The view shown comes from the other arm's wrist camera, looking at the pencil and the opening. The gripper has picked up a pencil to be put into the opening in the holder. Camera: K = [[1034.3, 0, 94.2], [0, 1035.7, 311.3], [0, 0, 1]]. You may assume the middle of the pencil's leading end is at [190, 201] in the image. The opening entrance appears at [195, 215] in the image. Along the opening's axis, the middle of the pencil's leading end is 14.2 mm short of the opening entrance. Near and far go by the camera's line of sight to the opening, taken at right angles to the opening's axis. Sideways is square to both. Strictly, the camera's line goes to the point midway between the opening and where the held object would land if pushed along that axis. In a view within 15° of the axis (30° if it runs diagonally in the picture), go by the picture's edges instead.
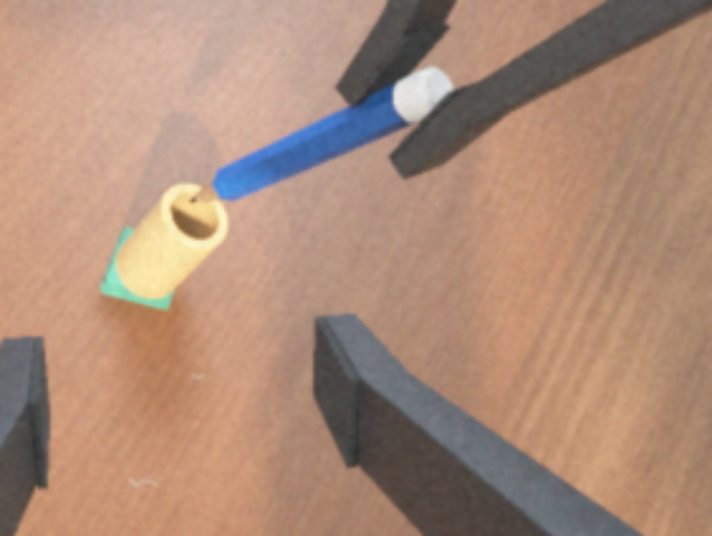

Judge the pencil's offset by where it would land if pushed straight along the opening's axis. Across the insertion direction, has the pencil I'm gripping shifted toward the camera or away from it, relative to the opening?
It has shifted toward the camera.
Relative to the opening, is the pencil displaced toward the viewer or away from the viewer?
Toward the viewer
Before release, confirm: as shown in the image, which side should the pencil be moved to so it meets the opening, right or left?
Right
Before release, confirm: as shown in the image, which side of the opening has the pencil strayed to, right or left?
Left
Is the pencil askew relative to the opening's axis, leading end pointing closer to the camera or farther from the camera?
farther
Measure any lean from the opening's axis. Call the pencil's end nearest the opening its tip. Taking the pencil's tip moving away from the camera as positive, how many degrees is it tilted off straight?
6°
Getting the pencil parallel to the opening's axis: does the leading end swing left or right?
right
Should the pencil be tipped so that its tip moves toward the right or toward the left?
Its tip should move toward the right.
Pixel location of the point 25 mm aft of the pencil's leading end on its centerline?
[246, 175]
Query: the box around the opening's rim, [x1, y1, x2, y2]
[170, 191, 219, 239]
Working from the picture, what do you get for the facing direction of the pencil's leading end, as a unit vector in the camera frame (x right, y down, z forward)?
[-0.48, 0.16, 0.86]
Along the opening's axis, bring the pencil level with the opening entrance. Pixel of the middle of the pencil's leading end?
[168, 226]
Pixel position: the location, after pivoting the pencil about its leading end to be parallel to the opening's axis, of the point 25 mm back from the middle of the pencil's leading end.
[235, 151]
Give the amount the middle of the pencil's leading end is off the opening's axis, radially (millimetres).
10
